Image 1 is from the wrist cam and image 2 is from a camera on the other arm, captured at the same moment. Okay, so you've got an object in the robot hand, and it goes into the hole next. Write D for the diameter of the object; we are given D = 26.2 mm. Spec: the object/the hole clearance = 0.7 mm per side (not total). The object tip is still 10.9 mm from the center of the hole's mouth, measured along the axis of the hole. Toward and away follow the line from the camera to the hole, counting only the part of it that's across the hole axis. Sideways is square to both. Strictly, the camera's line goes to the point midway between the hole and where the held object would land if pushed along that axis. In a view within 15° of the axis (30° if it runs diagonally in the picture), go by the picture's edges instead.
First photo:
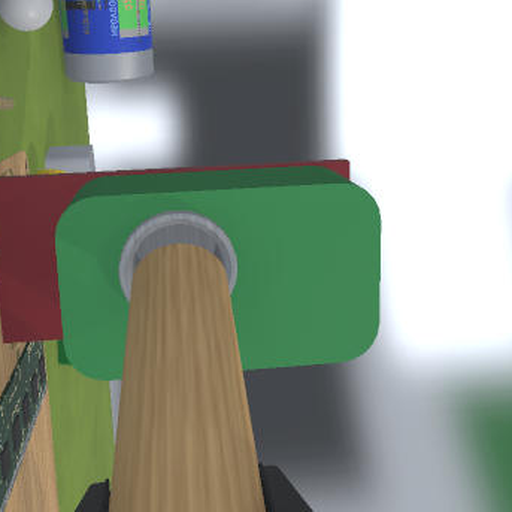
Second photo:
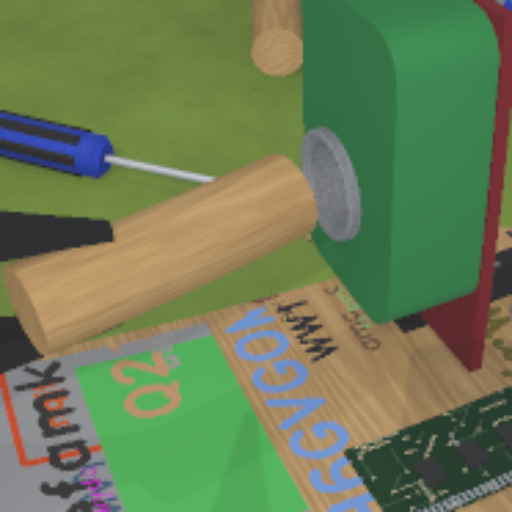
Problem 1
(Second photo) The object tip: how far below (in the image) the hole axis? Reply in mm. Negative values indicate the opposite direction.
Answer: 0
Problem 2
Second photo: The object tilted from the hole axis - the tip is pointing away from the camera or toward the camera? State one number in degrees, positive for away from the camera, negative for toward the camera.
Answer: +10.5
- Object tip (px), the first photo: (179, 284)
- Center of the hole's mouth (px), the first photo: (178, 271)
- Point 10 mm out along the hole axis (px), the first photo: (179, 284)
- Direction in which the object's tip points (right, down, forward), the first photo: [-0.06, -0.40, 0.92]
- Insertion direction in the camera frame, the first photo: [-0.08, -0.16, 0.98]
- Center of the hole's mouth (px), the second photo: (323, 186)
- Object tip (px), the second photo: (289, 194)
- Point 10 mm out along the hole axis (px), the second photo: (293, 194)
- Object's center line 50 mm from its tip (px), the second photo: (143, 261)
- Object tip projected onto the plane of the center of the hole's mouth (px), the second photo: (323, 185)
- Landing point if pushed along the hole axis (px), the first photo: (178, 269)
